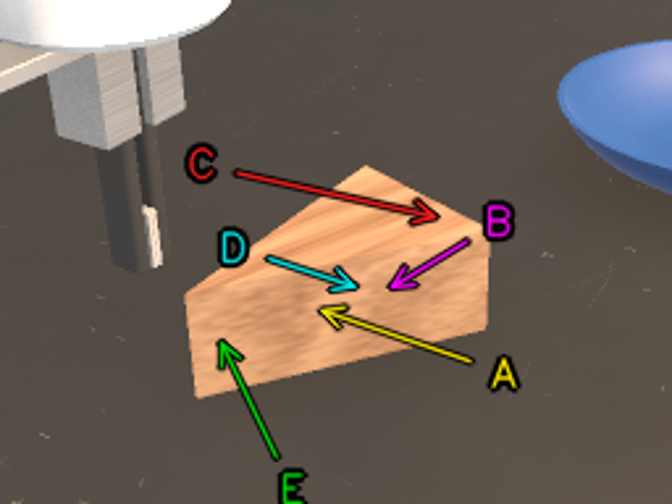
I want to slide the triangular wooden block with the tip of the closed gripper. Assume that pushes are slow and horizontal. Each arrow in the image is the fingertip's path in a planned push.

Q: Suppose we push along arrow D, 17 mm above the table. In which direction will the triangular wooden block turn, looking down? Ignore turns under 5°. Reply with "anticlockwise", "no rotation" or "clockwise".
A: no rotation
